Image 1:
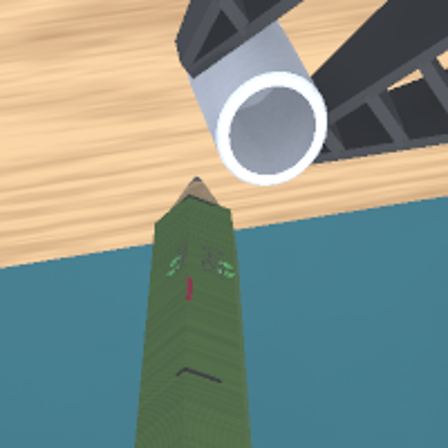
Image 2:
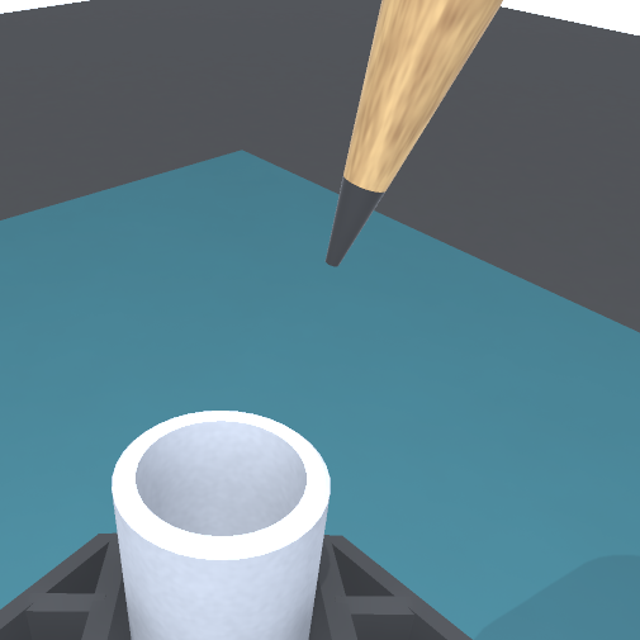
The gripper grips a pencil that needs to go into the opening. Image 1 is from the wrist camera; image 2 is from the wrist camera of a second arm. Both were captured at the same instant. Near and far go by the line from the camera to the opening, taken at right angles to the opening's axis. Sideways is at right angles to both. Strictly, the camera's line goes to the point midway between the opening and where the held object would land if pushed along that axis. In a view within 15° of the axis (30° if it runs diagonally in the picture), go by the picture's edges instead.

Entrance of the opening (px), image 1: (272, 131)
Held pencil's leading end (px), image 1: (196, 180)
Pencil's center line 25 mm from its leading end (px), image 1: (196, 236)
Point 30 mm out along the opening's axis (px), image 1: (321, 233)
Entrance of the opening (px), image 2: (221, 473)
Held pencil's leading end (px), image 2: (331, 263)
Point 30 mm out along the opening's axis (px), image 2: (224, 24)
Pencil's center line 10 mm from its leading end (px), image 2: (385, 131)
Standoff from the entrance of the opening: 12.3 mm
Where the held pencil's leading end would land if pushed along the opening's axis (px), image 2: (316, 393)
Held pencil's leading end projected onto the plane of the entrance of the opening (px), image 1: (181, 140)
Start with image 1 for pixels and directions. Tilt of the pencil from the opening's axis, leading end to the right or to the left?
Right
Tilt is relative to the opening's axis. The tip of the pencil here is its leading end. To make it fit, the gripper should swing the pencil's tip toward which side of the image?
Left
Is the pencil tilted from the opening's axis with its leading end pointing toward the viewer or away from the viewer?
Away
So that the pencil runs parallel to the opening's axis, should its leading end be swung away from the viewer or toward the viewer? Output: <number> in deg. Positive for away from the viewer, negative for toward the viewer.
-15
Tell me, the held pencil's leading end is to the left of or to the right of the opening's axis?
Left
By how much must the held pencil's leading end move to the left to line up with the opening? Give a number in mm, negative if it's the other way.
-12.5
